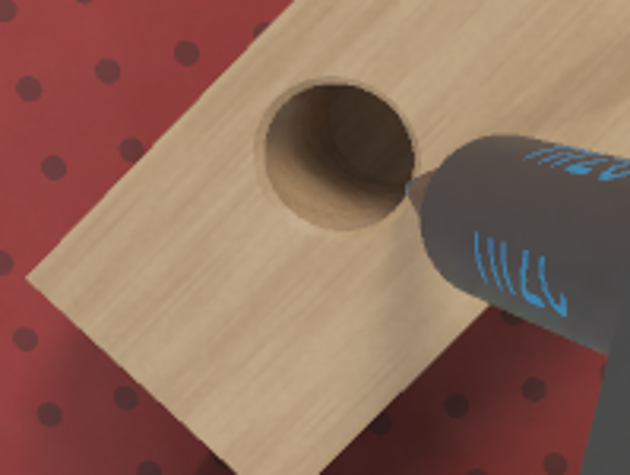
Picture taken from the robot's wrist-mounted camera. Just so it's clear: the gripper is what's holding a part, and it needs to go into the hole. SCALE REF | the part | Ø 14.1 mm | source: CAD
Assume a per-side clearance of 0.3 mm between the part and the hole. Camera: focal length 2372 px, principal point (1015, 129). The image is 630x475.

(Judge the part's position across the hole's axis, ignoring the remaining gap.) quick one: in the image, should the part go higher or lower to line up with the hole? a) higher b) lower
a

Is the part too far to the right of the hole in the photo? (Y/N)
Y

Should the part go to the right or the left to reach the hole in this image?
The left

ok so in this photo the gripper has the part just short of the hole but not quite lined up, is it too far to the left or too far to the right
too far to the right

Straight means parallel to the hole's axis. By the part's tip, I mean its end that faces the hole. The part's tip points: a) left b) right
a

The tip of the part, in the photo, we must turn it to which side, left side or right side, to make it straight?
right

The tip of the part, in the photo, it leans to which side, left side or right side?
left

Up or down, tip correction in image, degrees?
Up 6°
